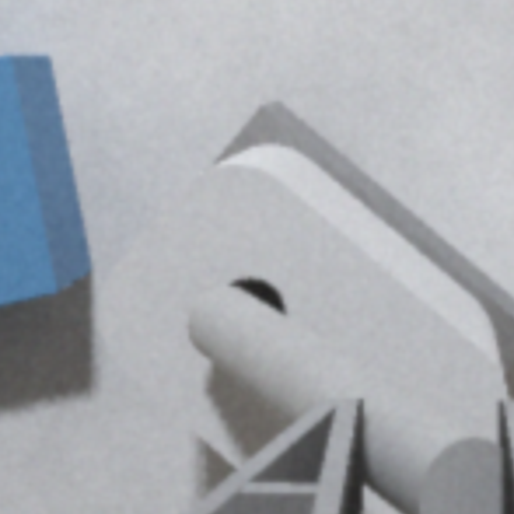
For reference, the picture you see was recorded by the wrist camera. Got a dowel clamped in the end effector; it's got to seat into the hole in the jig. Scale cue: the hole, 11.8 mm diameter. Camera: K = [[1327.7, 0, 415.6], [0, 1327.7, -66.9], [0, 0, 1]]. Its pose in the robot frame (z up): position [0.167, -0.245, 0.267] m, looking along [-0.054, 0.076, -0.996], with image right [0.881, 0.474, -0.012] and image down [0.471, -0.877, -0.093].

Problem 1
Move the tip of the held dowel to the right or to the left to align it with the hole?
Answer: Right

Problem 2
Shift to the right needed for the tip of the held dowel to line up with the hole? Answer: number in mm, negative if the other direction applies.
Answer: +3

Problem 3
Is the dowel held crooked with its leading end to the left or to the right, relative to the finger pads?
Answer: Left
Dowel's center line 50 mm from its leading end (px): [351, 412]

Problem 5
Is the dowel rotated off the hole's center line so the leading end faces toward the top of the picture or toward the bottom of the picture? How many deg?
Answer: Up, 2.6°

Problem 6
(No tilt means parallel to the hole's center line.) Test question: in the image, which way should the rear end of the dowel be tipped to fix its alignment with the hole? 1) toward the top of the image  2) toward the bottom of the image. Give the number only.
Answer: 1

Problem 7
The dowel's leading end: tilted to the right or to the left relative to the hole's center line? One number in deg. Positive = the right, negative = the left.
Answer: -27.3

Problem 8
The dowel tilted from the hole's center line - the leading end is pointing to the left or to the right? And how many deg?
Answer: Left, 27.3°
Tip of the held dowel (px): [222, 322]
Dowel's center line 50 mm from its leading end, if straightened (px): [157, 405]

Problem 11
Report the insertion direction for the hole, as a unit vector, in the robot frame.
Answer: [0.00, 0.00, -1.00]
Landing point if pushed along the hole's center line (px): [232, 310]

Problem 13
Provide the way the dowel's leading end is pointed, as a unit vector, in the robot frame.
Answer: [-0.43, -0.18, -0.89]

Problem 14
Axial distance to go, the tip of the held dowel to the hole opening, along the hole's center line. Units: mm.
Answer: Hard to tell when looking along the axis: probably 0 to 20 mm. A look from the side would help.

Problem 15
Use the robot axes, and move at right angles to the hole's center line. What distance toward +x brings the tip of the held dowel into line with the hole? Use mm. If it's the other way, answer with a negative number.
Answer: +3
